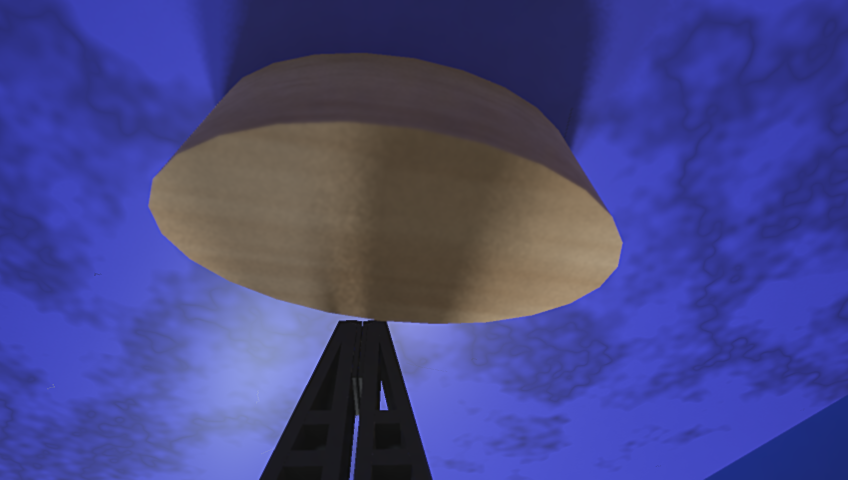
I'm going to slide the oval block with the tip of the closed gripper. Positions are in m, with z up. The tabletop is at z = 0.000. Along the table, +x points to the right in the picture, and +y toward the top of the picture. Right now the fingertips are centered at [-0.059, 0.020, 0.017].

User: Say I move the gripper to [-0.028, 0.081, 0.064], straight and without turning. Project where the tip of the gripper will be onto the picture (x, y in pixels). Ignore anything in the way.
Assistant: [618, 258]

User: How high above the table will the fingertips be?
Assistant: 0.064 m

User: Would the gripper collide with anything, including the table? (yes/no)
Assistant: yes

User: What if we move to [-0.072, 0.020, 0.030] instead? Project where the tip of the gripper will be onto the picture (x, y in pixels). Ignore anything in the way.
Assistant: [300, 388]

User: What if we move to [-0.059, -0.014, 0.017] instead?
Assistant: [373, 424]

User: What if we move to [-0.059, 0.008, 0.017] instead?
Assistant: [367, 374]

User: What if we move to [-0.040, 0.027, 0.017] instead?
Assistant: [444, 318]

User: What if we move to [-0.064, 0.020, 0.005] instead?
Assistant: [347, 304]

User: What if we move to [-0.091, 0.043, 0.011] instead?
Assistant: [215, 252]
